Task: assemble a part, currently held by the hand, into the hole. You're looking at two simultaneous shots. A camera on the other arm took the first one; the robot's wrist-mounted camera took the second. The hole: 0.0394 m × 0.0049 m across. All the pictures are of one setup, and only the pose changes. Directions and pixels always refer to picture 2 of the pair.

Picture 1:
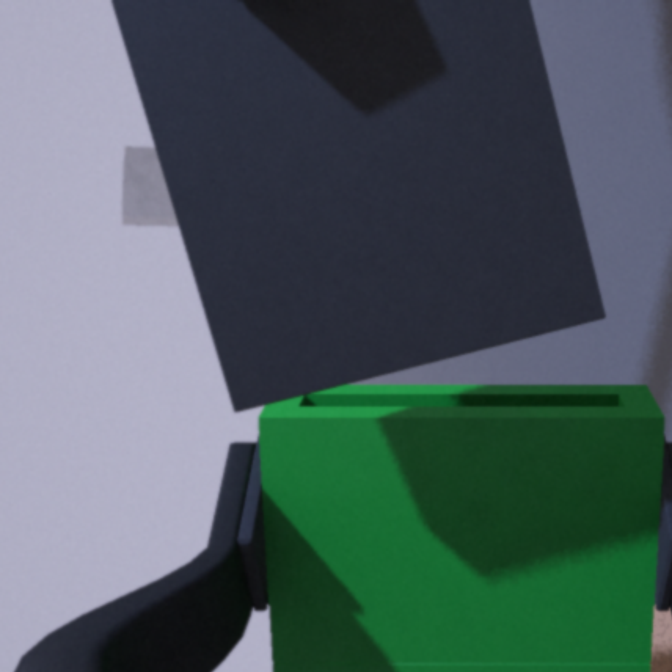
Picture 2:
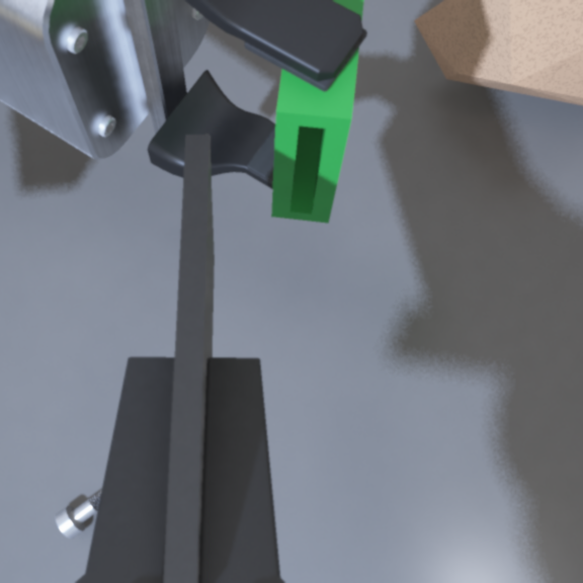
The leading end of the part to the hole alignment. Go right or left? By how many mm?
20 mm right

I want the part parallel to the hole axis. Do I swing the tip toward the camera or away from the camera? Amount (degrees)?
15.2° toward

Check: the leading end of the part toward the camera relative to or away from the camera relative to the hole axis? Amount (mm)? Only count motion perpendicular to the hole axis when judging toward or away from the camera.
3 mm toward

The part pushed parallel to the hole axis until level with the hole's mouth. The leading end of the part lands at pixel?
[209, 155]

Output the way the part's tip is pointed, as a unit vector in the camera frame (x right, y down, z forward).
[0.03, -0.84, 0.54]

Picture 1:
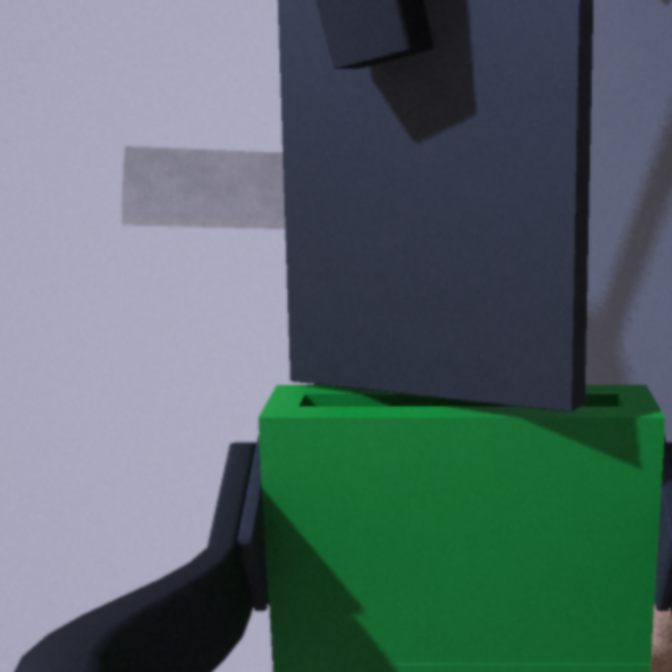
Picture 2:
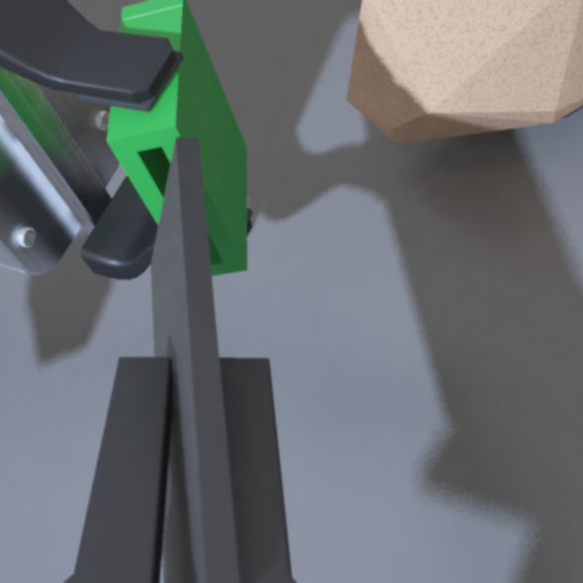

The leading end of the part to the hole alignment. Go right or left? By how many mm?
2 mm right

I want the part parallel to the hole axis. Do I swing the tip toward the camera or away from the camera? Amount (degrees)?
2.1° toward

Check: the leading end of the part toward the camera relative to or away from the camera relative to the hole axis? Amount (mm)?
3 mm toward

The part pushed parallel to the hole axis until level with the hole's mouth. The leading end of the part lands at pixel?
[172, 201]

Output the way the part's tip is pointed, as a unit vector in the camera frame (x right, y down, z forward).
[-0.07, -0.82, 0.57]

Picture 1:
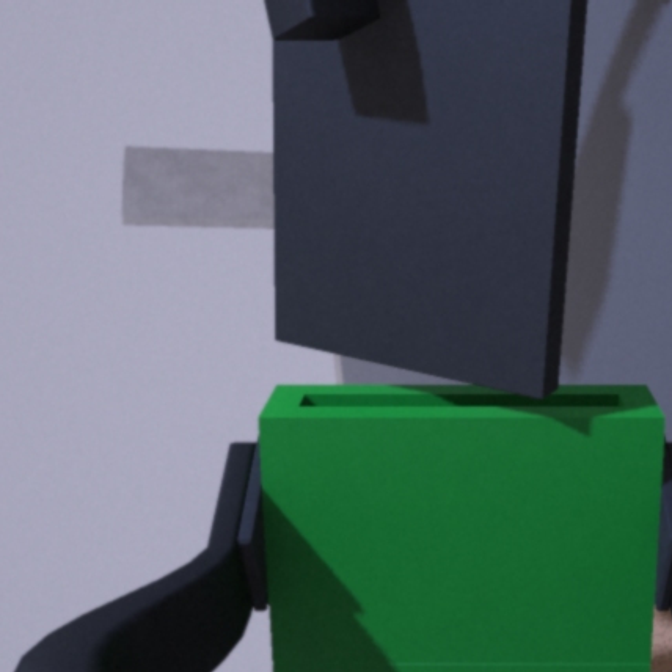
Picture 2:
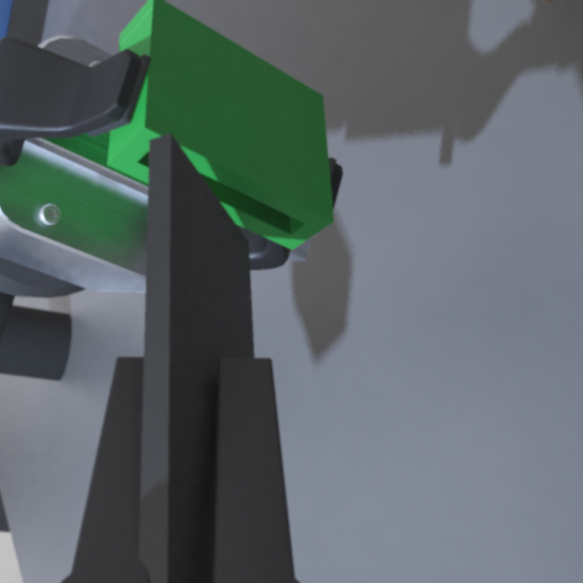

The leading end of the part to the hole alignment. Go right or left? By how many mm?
4 mm right

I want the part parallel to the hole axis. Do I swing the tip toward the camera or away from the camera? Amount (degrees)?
2.2° away

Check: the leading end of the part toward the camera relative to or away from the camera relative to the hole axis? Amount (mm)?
5 mm toward

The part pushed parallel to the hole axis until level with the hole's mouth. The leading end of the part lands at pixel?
[204, 178]

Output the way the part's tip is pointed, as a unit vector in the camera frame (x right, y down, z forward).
[-0.01, -0.87, 0.50]
